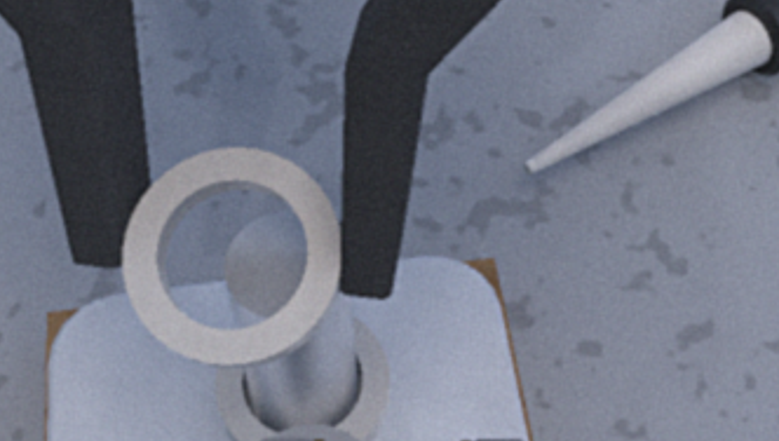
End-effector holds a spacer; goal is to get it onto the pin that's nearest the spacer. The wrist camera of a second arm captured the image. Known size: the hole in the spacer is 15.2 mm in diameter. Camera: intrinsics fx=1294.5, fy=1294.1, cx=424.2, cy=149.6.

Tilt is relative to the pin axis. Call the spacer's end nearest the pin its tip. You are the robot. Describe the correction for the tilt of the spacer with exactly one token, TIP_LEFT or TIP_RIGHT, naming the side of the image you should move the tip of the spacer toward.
TIP_LEFT

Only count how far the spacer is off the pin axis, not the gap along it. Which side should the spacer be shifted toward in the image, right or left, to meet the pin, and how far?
Right, 4.9 mm

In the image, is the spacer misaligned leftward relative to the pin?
Yes

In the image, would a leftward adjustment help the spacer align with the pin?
No

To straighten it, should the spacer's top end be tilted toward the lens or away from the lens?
Away from the lens, 19.2 degrees.

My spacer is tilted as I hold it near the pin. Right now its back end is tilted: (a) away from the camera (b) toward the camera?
b

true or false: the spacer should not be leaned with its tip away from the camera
true

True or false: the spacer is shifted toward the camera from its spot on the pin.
True
